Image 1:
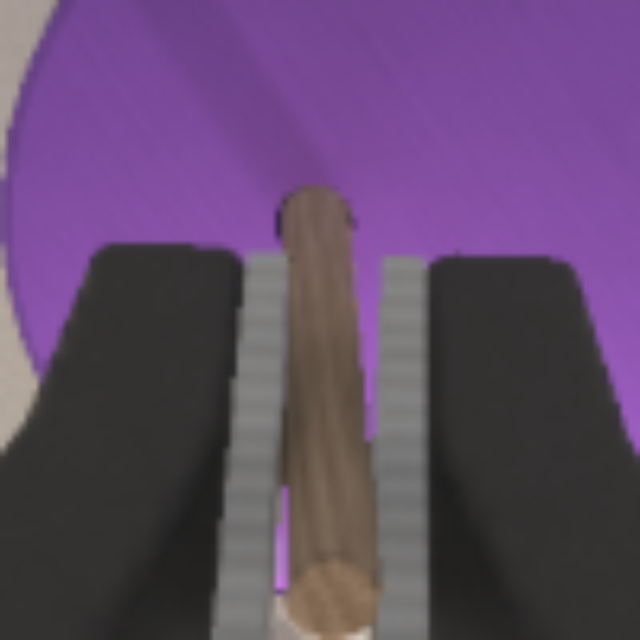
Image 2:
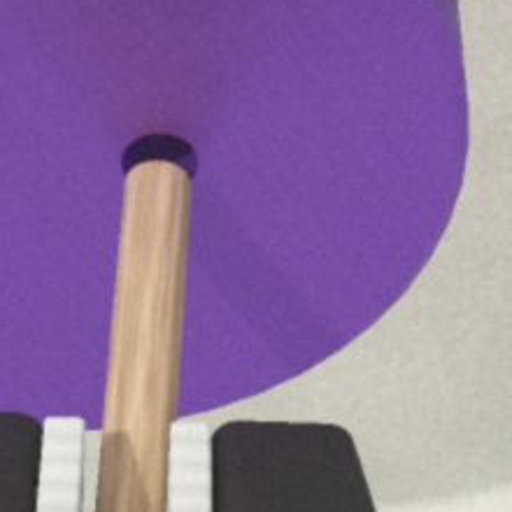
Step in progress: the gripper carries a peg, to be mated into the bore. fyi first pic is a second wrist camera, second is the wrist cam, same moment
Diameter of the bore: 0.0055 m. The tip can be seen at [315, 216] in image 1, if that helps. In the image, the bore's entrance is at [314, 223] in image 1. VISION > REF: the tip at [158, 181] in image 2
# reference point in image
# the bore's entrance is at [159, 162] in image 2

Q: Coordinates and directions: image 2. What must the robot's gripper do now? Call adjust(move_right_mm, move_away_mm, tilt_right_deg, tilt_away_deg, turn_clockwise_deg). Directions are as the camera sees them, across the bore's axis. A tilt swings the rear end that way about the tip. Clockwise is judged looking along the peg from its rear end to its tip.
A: adjust(0.1, -0.8, 2, 0, 0)
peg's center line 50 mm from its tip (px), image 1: [329, 505]
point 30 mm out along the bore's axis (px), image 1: [303, 372]
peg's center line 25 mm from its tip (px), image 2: [137, 447]
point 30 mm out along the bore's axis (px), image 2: [151, 488]
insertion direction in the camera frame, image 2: [0.00, -0.71, 0.70]
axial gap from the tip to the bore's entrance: 1.1 mm
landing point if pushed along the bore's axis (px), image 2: [158, 171]
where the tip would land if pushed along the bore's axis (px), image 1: [315, 211]
